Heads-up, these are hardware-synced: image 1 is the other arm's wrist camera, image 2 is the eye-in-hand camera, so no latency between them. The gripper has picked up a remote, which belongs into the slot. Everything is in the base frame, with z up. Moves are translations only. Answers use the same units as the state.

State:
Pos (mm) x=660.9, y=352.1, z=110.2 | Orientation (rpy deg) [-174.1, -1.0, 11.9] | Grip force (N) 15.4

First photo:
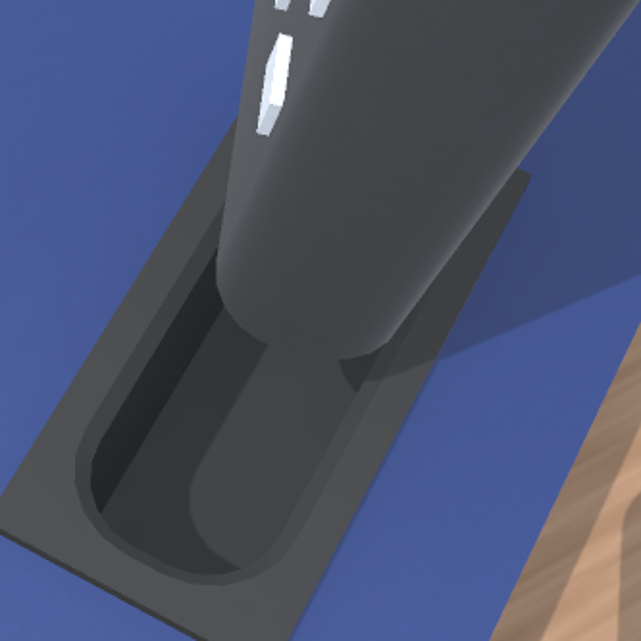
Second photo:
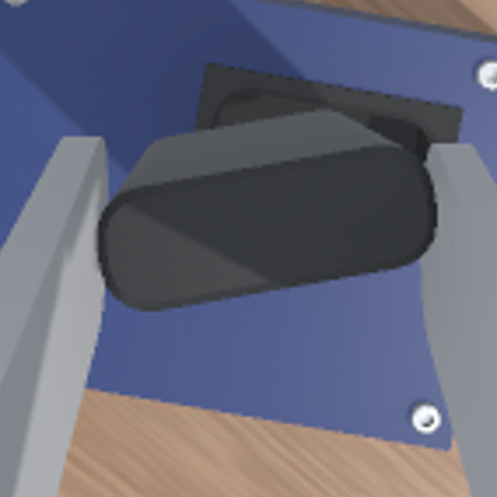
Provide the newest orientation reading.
[-174.1, -1.0, 11.9]
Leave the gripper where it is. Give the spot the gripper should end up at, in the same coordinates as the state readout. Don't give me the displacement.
x=660.9, y=352.1, z=110.2
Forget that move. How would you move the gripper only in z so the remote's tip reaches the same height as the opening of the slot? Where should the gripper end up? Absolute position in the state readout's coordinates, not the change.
x=660.9, y=352.1, z=102.1
